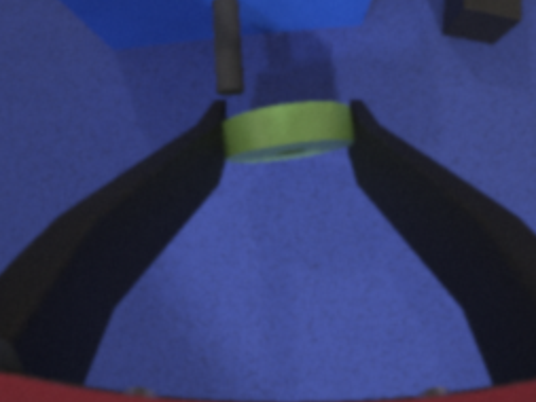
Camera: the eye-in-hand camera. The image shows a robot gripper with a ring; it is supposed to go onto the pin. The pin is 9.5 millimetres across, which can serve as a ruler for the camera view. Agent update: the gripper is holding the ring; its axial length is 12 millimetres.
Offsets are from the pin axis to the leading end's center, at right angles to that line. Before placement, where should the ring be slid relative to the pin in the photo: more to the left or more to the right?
It should be slid more to the left.
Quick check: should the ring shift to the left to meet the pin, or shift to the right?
It should shift to the left.
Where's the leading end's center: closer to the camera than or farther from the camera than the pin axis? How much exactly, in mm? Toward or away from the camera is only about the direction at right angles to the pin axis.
Hard to tell from this view: somewhere between 6.0 mm closer and 7.0 mm farther. I'd look again from closer, or from another side.
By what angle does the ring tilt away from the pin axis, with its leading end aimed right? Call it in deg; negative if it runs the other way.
-2.9
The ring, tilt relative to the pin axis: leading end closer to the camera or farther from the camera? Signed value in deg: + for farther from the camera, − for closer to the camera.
+0.2
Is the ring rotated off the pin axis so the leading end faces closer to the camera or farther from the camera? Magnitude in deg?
farther, 0.2°
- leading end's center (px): (285, 117)
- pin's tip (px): (230, 92)
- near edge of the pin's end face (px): (229, 88)
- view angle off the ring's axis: 79.3°
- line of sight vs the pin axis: 75.8°
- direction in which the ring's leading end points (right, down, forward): [-0.14, -0.97, 0.19]
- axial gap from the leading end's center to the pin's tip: 10.0 mm
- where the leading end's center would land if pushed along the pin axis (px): (282, 88)
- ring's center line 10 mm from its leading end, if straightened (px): (288, 147)
